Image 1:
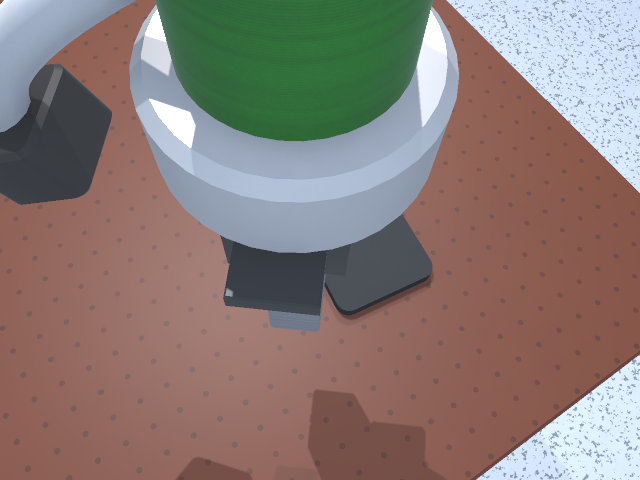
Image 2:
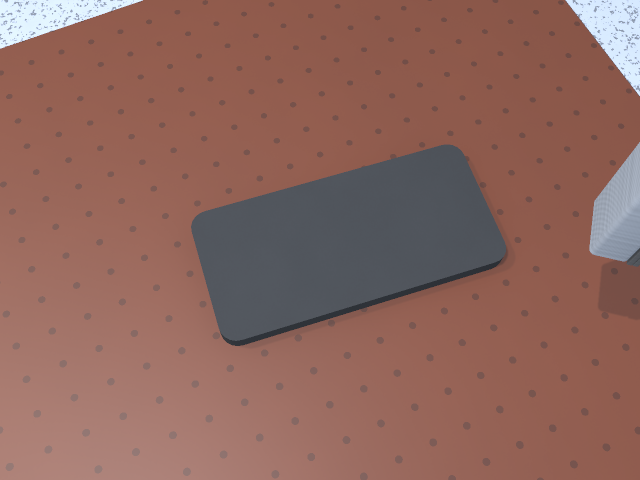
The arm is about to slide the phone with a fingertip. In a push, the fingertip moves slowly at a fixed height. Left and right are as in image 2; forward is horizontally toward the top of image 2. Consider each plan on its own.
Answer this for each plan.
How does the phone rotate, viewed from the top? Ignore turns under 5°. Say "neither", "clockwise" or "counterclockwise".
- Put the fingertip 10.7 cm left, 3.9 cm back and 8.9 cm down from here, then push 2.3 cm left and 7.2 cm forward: clockwise
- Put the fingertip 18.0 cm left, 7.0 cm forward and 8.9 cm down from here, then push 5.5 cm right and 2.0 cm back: counterclockwise
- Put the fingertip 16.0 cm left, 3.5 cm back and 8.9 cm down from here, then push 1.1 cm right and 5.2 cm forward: clockwise
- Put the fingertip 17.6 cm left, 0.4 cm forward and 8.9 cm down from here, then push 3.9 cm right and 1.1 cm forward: neither
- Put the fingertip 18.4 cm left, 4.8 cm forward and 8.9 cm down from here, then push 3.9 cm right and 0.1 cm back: neither
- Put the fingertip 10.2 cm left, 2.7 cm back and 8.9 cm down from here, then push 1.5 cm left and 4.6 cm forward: clockwise
